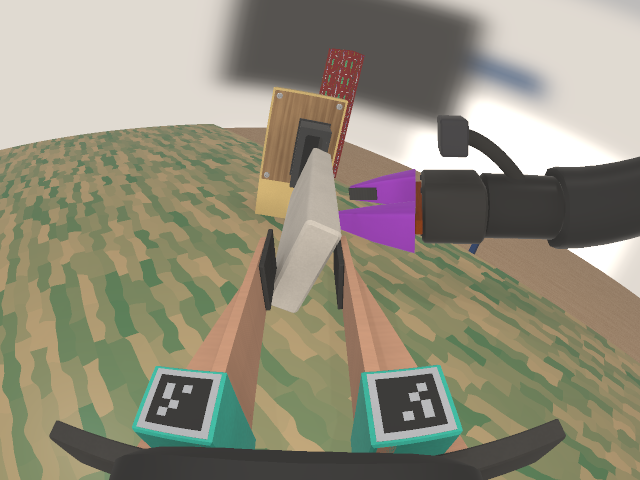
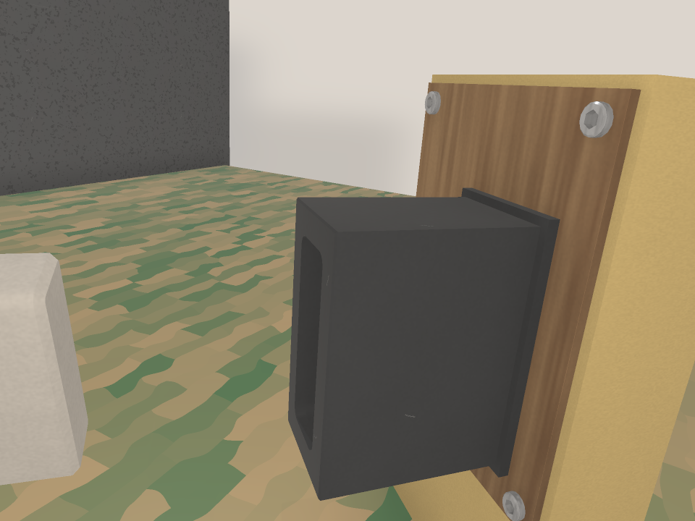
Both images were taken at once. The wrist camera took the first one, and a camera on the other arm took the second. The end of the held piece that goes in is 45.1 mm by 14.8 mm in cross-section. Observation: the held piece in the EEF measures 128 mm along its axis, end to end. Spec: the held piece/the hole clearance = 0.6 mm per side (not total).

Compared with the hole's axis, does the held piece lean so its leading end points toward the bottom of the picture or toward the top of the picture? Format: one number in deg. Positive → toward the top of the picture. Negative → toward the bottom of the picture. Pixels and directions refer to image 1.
-1

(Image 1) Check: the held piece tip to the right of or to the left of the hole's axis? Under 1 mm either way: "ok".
ok

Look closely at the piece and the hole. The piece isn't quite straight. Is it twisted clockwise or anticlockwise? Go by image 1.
clockwise

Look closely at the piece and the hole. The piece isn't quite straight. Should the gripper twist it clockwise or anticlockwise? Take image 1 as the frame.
anticlockwise

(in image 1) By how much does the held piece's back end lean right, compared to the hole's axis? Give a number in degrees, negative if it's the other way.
-2

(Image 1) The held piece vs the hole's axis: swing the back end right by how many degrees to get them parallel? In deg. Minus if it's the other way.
2

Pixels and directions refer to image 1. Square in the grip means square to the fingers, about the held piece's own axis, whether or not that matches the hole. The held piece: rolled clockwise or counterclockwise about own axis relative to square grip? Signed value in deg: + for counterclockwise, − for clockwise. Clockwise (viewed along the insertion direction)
-26

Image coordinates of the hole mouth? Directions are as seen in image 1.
(309, 160)

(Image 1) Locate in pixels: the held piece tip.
(310, 175)

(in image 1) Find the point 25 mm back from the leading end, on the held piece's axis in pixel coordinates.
(309, 186)

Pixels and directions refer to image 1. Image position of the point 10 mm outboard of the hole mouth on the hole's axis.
(310, 163)

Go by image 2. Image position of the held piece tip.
(70, 370)

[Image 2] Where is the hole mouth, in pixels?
(306, 344)

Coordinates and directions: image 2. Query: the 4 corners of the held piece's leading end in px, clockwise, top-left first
(58, 258), (88, 421), (80, 469), (44, 299)

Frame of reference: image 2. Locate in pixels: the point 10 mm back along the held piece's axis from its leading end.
(9, 375)

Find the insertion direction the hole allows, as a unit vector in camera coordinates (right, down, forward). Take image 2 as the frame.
[0.94, -0.04, 0.33]

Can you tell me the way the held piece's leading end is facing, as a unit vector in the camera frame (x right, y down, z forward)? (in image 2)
[0.95, -0.03, 0.30]

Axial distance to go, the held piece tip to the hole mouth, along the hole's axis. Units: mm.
46.1 mm

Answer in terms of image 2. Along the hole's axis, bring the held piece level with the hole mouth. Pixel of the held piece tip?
(306, 346)

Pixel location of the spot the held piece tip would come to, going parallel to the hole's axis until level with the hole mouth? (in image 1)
(309, 160)
